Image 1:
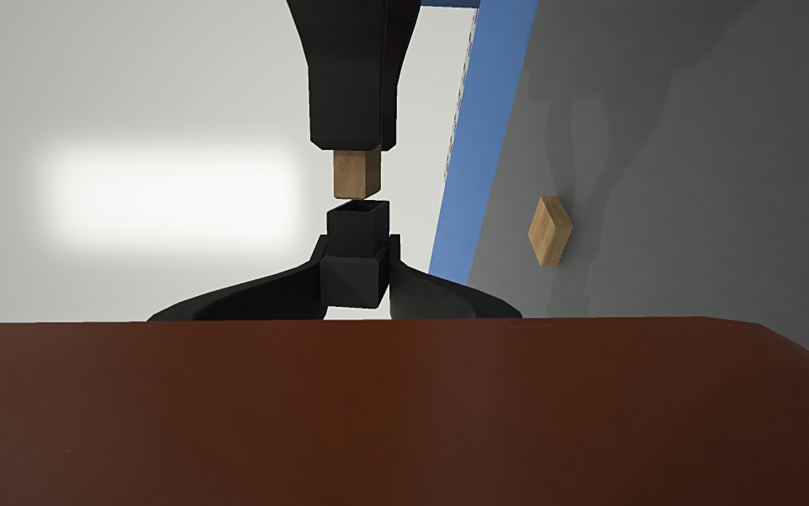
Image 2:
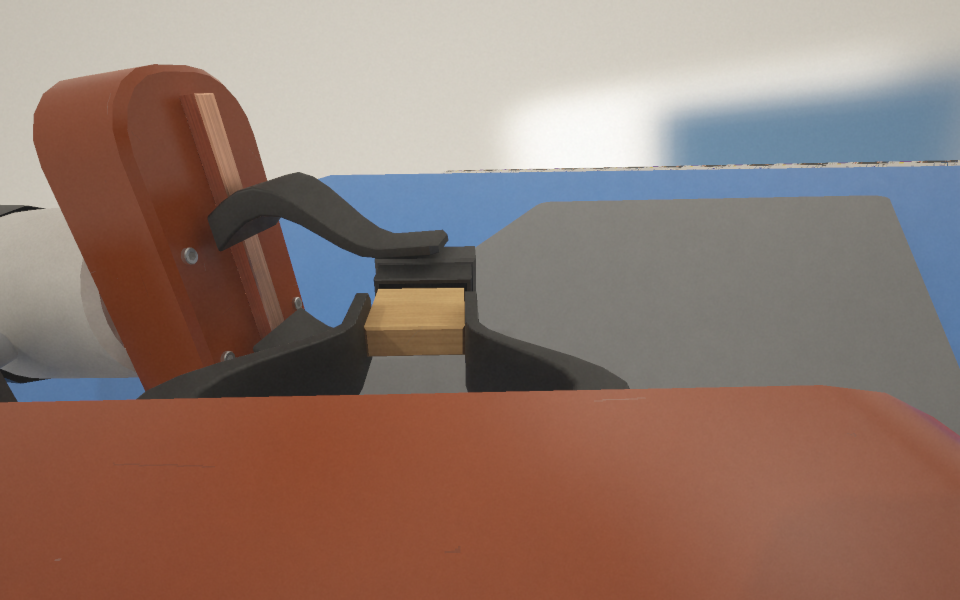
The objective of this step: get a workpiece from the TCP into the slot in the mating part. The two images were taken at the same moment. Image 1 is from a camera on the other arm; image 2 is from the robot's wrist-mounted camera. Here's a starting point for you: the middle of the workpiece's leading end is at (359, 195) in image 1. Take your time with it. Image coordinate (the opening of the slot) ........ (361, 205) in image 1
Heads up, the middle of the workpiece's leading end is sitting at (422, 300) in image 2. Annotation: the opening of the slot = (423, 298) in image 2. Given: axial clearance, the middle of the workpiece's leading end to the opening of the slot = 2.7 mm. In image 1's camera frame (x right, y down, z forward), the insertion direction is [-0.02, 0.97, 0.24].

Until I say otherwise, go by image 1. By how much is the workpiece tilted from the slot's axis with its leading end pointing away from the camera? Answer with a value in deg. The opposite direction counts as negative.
0.0
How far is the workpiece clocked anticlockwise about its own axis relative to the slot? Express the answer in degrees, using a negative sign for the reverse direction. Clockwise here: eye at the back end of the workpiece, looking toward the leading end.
0.0
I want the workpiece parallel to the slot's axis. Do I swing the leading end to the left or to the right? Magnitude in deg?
0.4 deg right
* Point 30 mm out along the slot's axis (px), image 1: (361, 88)
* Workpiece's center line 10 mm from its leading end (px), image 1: (359, 157)
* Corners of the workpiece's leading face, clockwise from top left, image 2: (380, 290), (461, 289), (462, 311), (382, 312)
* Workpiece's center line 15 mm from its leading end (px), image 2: (417, 326)
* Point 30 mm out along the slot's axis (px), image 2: (414, 353)
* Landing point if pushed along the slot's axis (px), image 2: (422, 296)
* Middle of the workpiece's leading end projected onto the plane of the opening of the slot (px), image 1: (359, 205)
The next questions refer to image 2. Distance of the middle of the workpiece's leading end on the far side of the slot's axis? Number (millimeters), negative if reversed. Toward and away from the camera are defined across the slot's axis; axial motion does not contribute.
0
